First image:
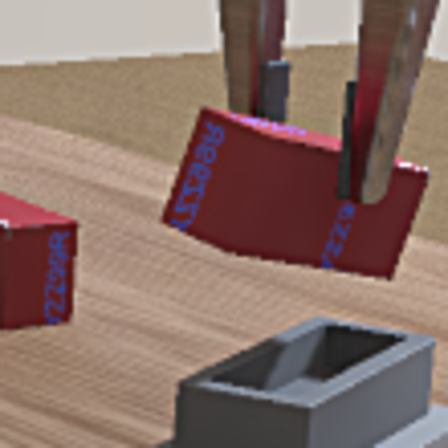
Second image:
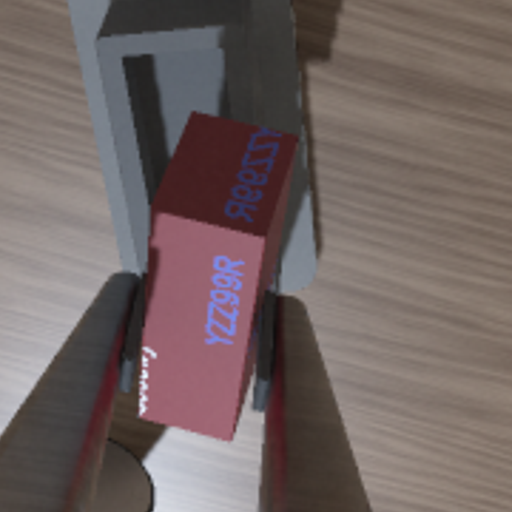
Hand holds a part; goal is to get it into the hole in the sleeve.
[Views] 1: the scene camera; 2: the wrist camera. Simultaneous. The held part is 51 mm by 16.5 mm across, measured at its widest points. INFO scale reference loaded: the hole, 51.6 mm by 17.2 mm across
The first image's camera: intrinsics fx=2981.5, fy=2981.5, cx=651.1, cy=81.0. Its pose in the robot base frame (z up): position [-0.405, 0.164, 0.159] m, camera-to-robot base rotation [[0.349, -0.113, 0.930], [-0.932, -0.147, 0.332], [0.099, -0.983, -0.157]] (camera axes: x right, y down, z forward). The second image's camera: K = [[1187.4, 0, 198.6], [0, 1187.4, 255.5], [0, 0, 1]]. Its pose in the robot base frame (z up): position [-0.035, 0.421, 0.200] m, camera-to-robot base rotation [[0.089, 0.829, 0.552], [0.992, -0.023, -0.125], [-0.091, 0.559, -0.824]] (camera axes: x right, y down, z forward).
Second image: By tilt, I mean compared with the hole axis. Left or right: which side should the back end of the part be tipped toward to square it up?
Right
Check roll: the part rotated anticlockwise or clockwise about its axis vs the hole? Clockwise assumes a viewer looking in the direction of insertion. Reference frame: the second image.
Clockwise
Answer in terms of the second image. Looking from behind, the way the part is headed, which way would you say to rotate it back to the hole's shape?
Counterclockwise.
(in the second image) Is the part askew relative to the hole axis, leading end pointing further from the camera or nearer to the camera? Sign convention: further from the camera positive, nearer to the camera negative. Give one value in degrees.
-14
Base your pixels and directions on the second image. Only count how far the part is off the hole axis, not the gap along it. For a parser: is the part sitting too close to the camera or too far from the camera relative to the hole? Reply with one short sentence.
It is too close to the camera.
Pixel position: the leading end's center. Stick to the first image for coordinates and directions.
(279, 252)
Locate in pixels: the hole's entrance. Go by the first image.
(312, 358)
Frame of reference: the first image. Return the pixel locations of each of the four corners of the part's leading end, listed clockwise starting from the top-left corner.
(159, 222), (325, 250), (392, 281), (228, 254)
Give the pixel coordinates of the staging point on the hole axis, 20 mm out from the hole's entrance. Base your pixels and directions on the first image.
(321, 251)
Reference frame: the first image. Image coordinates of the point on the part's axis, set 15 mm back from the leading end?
(307, 175)
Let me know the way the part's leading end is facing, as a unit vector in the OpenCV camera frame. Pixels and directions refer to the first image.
[-0.35, 0.94, 0.03]
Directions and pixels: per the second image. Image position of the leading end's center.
(230, 238)
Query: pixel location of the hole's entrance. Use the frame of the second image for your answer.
(192, 185)
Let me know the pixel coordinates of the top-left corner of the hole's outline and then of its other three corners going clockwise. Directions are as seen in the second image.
(121, 56), (222, 47), (255, 299), (166, 304)
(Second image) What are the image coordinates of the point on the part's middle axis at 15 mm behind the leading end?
(206, 304)
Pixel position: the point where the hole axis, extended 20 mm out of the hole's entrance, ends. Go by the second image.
(180, 246)
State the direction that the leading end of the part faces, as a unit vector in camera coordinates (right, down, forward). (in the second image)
[0.26, -0.71, 0.66]
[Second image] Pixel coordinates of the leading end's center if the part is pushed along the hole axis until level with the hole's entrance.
(237, 181)
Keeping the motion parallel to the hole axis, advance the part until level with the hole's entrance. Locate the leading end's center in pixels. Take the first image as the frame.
(271, 350)
